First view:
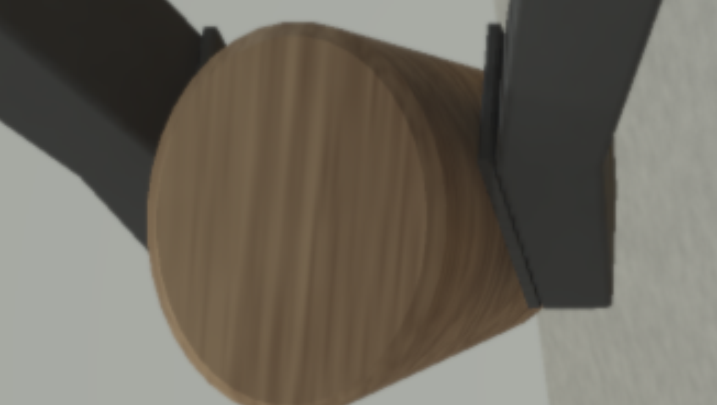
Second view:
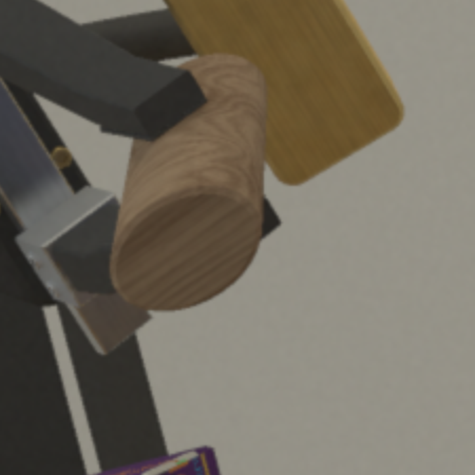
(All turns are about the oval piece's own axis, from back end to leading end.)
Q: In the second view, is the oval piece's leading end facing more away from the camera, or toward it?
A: toward
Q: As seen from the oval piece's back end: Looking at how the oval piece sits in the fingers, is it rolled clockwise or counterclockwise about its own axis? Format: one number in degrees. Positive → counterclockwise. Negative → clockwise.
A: -7
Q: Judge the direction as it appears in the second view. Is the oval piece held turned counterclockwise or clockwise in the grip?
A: counterclockwise
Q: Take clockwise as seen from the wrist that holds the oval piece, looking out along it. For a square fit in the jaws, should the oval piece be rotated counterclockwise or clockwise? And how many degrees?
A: 7° counterclockwise
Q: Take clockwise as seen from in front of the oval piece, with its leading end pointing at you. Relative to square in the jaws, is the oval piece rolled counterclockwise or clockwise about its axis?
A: counterclockwise
